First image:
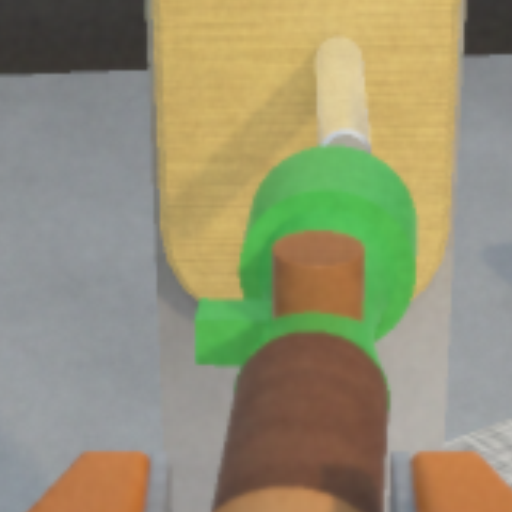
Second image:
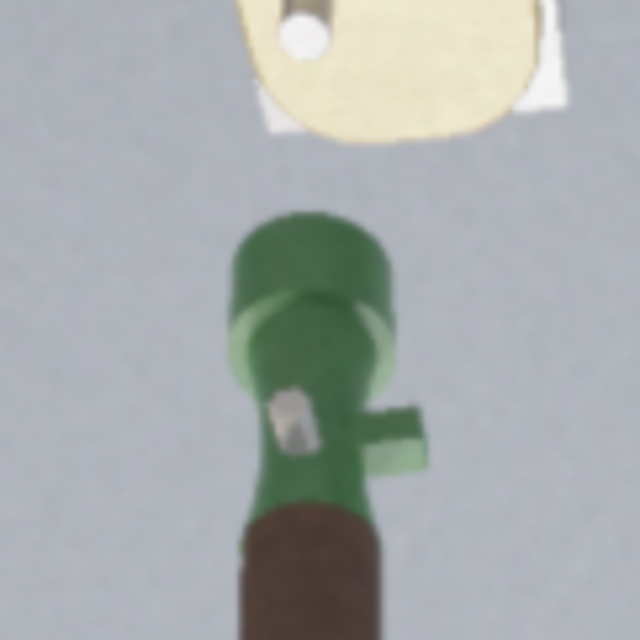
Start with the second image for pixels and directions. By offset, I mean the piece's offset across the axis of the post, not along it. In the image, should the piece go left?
Yes
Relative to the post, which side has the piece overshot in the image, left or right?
Right
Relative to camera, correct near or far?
Near
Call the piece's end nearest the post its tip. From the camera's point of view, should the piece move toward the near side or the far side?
Toward the near side.
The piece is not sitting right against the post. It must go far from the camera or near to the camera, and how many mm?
Near to the camera, by 3.6 mm.
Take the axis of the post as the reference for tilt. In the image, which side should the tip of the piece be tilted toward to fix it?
Right
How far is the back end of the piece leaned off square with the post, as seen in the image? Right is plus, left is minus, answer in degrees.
4°
